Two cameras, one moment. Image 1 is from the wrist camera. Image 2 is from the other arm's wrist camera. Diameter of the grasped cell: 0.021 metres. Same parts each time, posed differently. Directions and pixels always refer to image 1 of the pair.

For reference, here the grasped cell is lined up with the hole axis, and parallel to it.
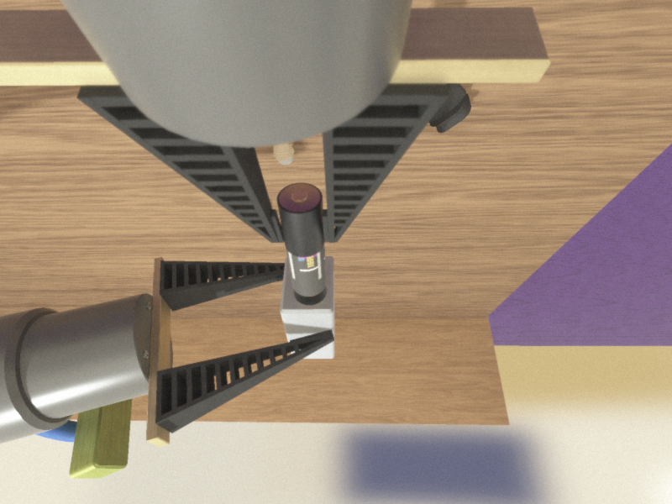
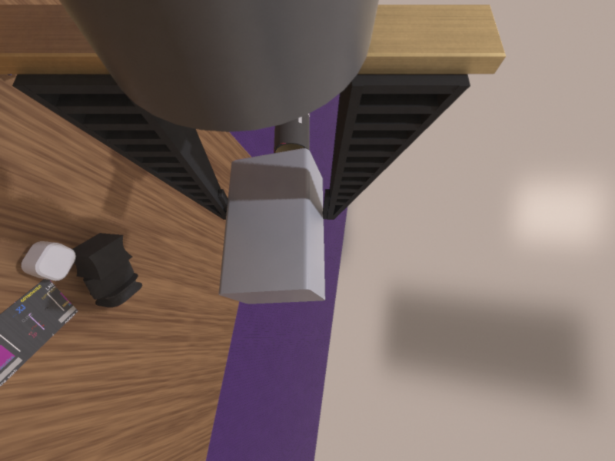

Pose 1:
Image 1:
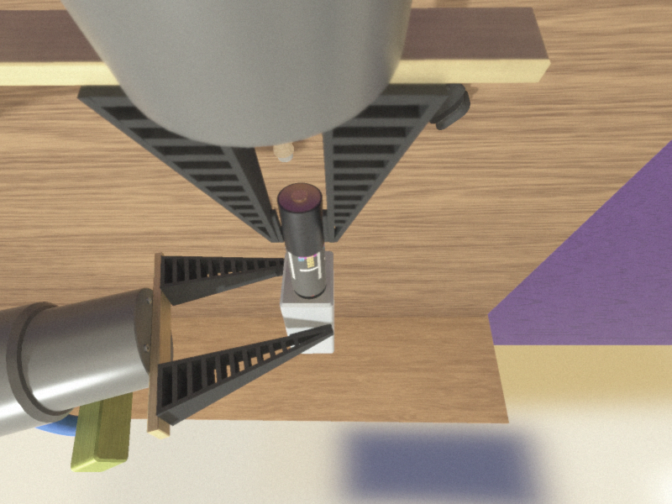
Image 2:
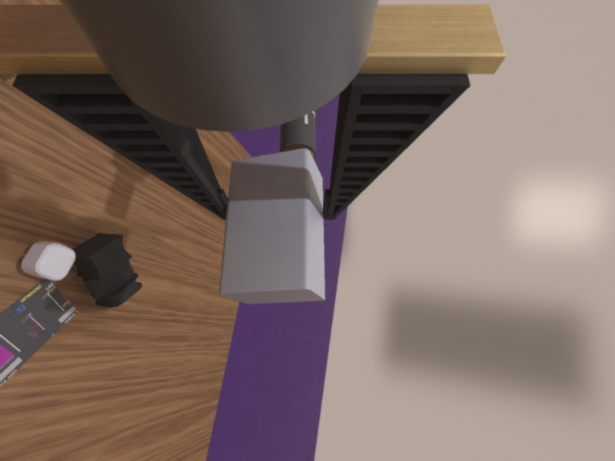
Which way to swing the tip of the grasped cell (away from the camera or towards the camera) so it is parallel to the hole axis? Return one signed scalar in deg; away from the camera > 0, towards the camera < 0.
0

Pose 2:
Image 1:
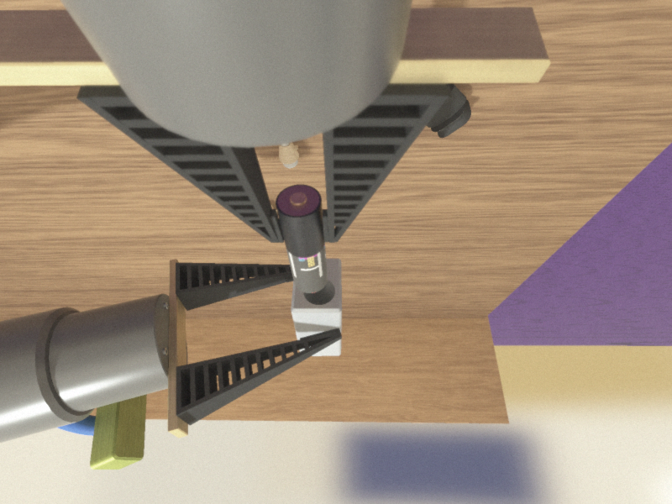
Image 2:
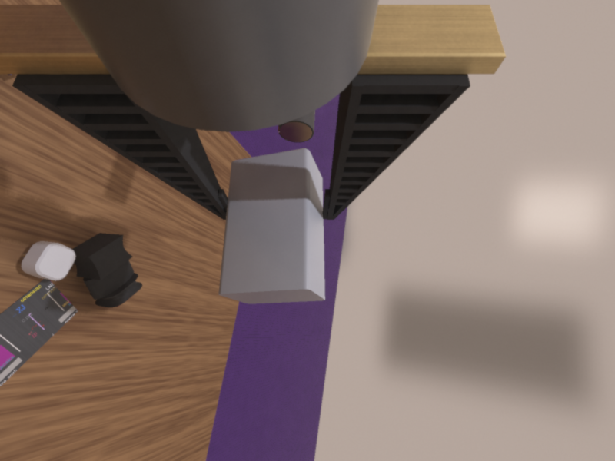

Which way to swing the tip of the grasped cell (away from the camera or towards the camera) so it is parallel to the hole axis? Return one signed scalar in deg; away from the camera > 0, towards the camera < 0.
-4

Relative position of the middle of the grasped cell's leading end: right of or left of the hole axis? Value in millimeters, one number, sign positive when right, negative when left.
-5
